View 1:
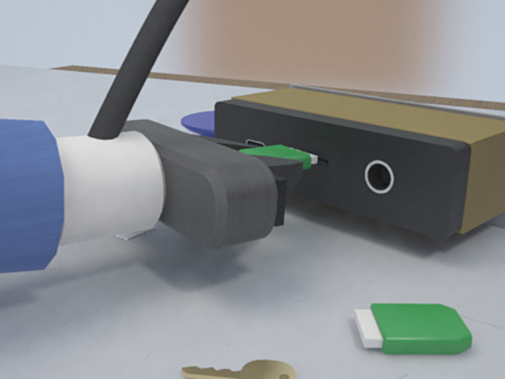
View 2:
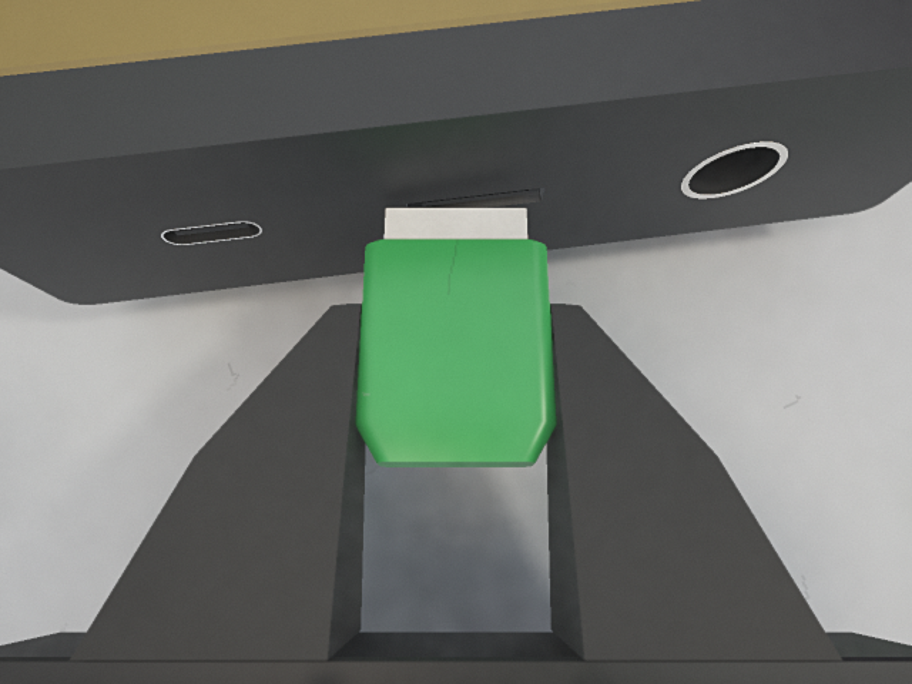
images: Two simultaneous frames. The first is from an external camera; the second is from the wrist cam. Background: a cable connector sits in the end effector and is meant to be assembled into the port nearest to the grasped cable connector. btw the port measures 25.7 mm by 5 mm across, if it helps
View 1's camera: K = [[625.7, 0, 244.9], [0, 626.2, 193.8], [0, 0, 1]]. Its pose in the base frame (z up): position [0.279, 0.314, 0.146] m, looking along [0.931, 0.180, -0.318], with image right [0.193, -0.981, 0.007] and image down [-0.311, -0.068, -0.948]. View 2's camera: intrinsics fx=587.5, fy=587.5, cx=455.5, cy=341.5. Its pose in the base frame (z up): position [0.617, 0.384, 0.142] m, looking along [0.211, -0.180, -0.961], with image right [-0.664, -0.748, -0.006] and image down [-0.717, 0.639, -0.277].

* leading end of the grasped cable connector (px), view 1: [303, 155]
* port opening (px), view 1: [312, 160]
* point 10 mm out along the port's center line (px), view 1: [301, 163]
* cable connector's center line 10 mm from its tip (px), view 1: [291, 156]
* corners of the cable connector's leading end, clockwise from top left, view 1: [290, 147], [317, 156], [317, 163], [289, 154]
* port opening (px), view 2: [475, 202]
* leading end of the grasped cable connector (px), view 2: [456, 213]
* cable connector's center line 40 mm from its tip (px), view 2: [456, 433]
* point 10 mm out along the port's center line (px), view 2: [483, 250]
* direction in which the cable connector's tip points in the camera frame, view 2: [0.00, -0.95, 0.33]
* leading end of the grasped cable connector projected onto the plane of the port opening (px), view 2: [453, 197]
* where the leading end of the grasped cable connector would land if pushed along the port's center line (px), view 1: [307, 154]
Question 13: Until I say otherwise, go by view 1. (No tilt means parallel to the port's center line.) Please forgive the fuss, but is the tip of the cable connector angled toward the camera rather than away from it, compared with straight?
Yes
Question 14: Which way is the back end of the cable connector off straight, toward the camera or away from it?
Away from the camera, by 5.6°.
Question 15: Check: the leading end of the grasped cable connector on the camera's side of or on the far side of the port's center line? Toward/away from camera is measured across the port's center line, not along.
far side
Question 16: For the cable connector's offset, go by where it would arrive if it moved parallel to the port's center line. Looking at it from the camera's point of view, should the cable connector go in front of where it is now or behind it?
front
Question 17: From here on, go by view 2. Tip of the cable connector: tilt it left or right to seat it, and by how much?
Left by 7.0°
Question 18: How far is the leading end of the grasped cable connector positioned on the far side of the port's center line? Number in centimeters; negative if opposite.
-0.33
